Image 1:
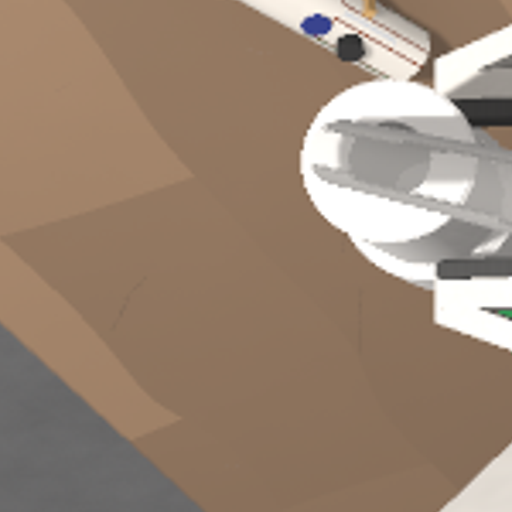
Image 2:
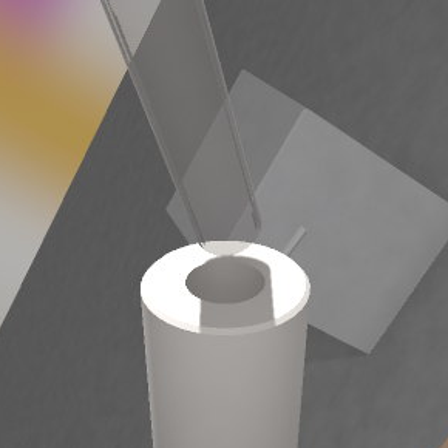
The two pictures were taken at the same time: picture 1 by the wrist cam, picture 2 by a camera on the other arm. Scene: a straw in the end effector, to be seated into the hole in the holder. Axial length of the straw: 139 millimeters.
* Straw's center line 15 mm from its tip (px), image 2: (186, 101)
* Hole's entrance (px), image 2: (225, 281)
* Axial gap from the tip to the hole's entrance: 3.3 mm
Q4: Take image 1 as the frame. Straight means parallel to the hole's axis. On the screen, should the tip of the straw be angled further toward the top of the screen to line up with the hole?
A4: No
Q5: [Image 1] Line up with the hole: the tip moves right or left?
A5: Right
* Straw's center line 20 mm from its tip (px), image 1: (429, 172)
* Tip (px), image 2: (227, 226)
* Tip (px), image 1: (342, 152)
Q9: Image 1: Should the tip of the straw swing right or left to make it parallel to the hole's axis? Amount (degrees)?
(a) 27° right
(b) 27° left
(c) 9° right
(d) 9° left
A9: a
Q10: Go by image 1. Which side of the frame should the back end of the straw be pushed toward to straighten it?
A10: Left
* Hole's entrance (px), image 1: (390, 159)
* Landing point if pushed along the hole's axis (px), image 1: (348, 157)
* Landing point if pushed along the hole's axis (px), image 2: (227, 260)
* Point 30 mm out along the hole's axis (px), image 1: (335, 109)
